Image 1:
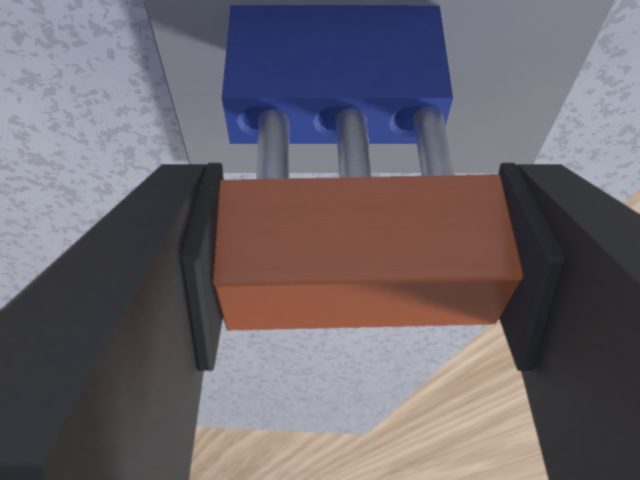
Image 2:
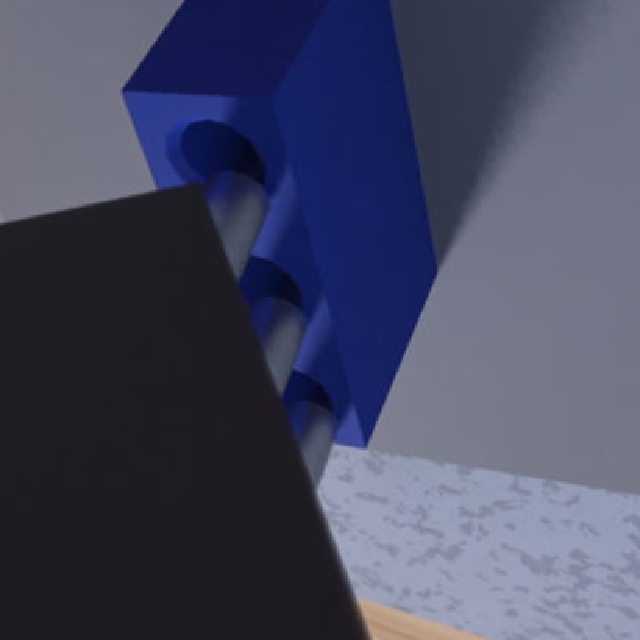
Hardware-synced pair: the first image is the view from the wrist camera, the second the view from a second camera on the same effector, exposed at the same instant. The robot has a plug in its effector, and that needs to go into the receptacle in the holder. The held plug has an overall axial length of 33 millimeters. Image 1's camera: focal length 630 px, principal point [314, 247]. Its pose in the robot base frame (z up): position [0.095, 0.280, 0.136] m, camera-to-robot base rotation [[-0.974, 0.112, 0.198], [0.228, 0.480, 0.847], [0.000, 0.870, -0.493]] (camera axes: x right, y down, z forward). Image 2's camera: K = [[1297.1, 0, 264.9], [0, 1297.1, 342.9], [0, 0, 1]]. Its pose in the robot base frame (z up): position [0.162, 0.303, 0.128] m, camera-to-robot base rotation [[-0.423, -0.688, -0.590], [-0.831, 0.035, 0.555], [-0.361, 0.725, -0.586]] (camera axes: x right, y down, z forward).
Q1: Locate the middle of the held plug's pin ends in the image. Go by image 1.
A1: [351, 119]

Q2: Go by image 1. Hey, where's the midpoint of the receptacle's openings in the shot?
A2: [336, 122]

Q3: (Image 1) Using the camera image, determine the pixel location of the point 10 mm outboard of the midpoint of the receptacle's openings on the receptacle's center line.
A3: [337, 173]

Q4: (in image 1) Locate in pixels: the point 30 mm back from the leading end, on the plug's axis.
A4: [363, 289]

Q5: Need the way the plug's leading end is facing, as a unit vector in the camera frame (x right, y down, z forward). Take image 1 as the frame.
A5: [-0.02, -0.85, 0.53]

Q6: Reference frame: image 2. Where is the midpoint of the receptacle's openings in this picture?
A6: [256, 289]

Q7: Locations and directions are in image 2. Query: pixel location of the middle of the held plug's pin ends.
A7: [277, 318]

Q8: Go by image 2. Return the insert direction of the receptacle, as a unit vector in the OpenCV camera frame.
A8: [0.36, -0.73, 0.59]

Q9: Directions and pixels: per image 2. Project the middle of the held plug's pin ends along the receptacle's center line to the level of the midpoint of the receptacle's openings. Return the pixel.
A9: [280, 312]

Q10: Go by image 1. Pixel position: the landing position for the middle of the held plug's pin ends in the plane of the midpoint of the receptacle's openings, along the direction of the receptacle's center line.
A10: [350, 116]

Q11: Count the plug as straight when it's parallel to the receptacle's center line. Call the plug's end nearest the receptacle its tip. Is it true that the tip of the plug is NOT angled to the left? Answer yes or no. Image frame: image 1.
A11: no

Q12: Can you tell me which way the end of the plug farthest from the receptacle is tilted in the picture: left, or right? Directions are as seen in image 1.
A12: Right

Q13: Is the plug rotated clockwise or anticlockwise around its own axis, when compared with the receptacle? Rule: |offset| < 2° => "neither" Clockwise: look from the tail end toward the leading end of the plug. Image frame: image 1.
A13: neither

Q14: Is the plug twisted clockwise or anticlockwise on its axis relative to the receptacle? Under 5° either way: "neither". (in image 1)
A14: neither

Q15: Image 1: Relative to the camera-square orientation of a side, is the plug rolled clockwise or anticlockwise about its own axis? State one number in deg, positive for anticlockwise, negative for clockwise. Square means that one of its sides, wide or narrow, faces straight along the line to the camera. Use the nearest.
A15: -5.8

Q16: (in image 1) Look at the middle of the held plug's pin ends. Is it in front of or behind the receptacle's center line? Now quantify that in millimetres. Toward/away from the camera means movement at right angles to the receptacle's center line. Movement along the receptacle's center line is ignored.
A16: In front, 1 mm

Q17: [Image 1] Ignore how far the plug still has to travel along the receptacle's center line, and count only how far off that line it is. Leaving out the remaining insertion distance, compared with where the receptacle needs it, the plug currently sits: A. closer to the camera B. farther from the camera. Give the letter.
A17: A

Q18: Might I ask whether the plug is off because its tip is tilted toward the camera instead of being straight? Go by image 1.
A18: No

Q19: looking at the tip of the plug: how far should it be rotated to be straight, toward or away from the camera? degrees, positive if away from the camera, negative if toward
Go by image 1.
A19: -2.6°
